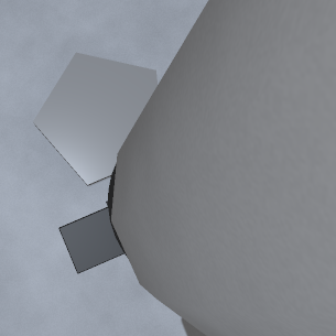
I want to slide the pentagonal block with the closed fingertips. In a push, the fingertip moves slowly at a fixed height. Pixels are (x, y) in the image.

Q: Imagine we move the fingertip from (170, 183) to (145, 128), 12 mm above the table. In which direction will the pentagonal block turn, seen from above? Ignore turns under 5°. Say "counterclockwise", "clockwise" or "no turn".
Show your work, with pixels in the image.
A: In the image, it goes mostly up.
The center of mass is at (103, 118).
The push's line passes right of the center of mass.
Pushing up, right of the center of mass, turns it counterclockwise.
Answer: counterclockwise
